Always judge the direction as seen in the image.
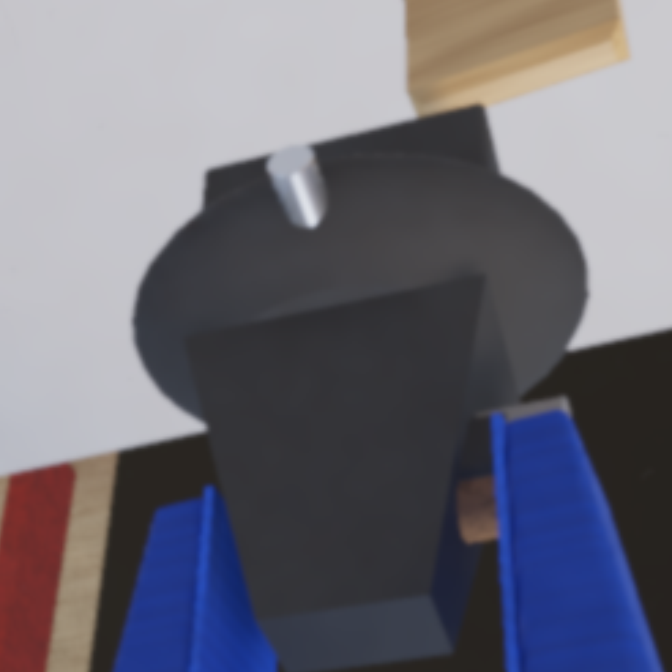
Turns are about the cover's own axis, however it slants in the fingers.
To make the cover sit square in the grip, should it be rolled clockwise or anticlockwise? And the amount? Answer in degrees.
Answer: 6° anticlockwise
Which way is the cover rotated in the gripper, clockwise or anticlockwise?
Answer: clockwise
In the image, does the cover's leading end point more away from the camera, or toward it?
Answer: away
